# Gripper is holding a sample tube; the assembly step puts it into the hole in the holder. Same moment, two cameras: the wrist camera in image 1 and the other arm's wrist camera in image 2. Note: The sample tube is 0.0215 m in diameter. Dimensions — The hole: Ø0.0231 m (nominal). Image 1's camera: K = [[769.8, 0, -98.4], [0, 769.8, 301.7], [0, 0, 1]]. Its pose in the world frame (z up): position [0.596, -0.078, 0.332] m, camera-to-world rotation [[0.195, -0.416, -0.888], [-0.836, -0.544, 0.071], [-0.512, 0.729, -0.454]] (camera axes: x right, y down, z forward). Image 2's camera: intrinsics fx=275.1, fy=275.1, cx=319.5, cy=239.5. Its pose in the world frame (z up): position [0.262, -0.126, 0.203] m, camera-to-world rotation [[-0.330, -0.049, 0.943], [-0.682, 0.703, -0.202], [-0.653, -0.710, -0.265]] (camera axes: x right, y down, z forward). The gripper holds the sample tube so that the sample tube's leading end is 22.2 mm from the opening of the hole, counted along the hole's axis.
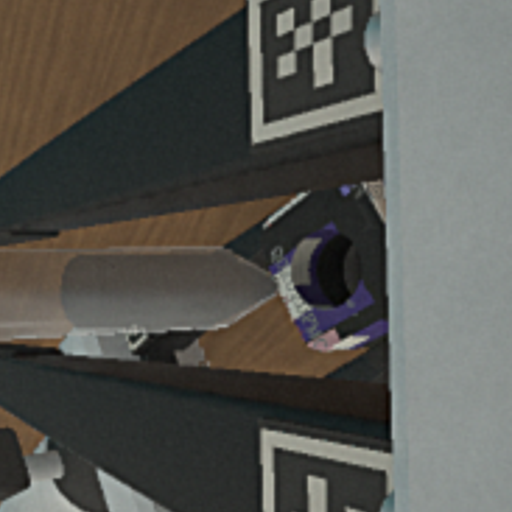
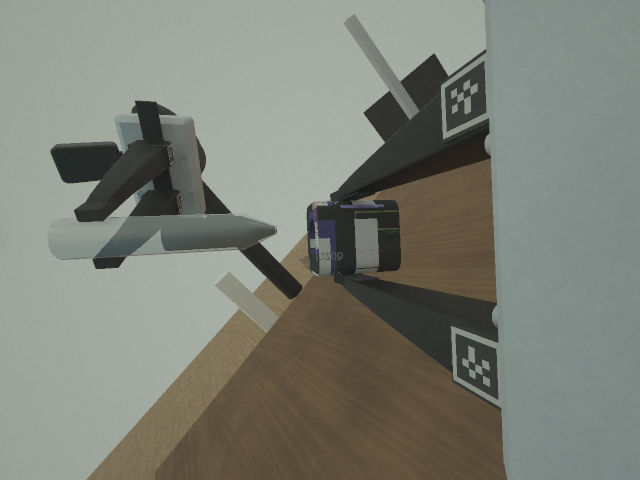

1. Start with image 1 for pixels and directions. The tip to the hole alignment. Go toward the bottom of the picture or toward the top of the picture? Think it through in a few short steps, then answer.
Tip at (273, 285), hole at (324, 269)
Gap along the axis ≈ 22.2 mm
Pushed straight in, it lands at (331, 284)
Its miss has a component of 15.3 px toward the bottom of the picture
Scale that way ≈ 3.49 px/mm
Offset = 15.3 / 3.49 = 4.4 mm
Answer: Up

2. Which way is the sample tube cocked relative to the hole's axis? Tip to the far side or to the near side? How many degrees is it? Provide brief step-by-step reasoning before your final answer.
If it were straight, the sample tube would be seen about 42° from end-on
It's seen about 45° from end-on
Its tail end leans 45 - 42 = 3° to the far side, so its tip points to the near side
Answer: Near side, 3°

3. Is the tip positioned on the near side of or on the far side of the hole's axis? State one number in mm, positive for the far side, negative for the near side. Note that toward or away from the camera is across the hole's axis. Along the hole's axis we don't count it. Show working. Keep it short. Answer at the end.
Image 1: tip at (273, 285), hole at (324, 269)
Image 2: tip at (276, 229), hole at (312, 236)
Let g be the gap along the axis, d the offset away from image 1's camera, and s the offset downward in image 1
s ≈ 4.4 mm
In image 1 it looks 12.2 mm out along the axis: 0.63 g + 0.77 d - 0.01 s = 12.2
In image 2 it looks 21.9 mm out along the axis: 0.99 g - 0.14 d - 0.08 s = 21.9
Solving: g = 22.2 mm, d = -2.2 mm
Answer: -2.2

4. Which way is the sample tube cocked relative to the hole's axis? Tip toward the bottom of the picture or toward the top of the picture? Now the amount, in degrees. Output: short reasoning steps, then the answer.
Tip at (273, 285)
50 mm back along its center line: (118, 290)
If it were straight, that would be at (124, 287)
The difference has a component of 3.1 px toward the bottom of the picture
At about 3.98 px/mm, that's 3.1 / 3.98 = 0.8 mm
Its tail end leans asin(0.8 / 50) = 1° that way, so its tip points toward the top of the picture
Answer: Up, 1°
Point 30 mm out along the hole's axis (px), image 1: (245, 270)
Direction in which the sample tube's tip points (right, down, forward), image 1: [0.94, -0.03, 0.33]
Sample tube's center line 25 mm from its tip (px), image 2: (233, 231)
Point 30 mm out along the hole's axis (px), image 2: (263, 238)
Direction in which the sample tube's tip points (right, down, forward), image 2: [0.97, -0.05, 0.23]
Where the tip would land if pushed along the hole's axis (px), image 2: (312, 228)
